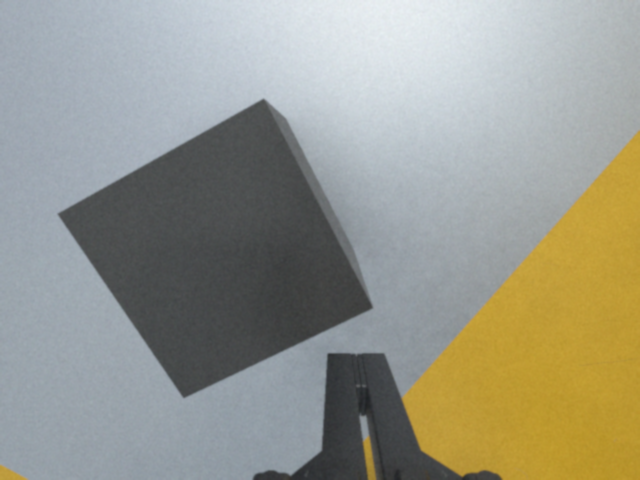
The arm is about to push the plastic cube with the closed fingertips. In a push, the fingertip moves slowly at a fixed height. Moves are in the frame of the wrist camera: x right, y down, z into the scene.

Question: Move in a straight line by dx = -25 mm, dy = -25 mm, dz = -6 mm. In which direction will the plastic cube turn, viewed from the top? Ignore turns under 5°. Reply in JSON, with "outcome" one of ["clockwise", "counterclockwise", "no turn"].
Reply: {"outcome": "no turn"}

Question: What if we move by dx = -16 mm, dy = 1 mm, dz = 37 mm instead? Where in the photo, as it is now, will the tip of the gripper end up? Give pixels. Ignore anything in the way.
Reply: (308, 340)

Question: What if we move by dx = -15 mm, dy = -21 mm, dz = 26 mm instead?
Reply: (311, 291)

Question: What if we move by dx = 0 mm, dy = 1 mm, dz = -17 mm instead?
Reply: (361, 391)
